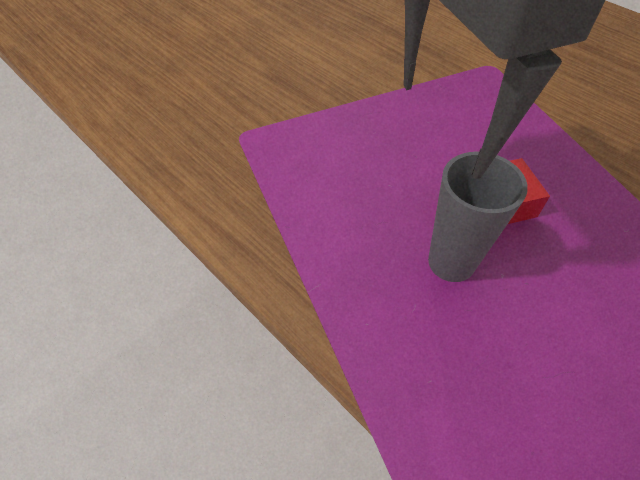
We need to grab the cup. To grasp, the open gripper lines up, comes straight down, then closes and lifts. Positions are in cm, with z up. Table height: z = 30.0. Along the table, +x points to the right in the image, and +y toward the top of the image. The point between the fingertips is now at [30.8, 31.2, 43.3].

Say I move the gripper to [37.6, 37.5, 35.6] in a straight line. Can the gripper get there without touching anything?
No.
